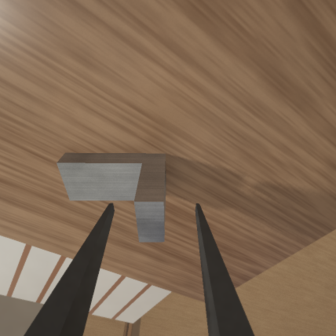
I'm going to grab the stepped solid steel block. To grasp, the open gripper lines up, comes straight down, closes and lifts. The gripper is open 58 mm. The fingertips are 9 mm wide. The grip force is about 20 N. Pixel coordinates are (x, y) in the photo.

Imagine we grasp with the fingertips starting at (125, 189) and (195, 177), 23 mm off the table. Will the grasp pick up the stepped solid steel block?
Yes
